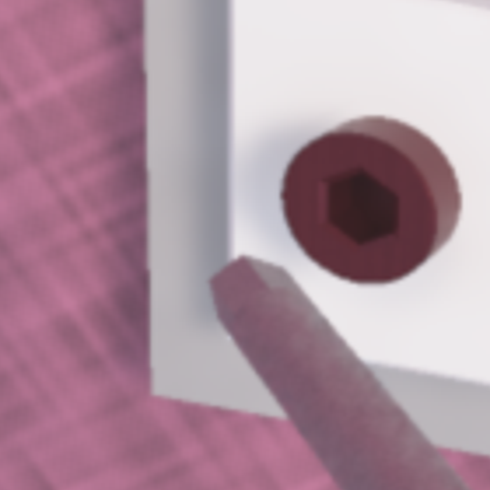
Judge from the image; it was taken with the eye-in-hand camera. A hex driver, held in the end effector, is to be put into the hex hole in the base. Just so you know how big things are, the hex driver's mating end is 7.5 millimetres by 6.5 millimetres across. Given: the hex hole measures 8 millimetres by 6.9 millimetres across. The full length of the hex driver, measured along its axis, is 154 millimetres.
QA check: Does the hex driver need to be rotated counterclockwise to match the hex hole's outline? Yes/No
No
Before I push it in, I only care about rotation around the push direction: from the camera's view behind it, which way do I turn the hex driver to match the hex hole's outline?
Clockwise
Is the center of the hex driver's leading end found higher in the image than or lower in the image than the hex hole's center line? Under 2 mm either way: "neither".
neither
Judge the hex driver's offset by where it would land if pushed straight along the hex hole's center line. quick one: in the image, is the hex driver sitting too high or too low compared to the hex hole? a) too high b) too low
a
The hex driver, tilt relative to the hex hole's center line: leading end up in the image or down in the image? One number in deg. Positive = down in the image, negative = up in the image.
-7
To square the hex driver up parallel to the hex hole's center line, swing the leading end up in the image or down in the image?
Down
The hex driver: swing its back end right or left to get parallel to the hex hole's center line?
Left
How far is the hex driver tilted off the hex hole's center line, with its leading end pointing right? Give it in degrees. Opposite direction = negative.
-32
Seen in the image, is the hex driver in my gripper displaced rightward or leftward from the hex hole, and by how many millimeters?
Rightward, 3 mm
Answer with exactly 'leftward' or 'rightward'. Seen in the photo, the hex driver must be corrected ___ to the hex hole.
leftward
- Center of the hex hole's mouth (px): (358, 210)
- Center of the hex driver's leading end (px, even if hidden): (250, 291)
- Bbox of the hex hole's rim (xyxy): [325, 175, 391, 245]
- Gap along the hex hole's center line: 39 mm
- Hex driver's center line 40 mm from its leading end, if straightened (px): (46, 435)
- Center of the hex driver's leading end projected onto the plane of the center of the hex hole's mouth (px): (383, 197)
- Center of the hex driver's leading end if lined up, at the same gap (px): (220, 307)
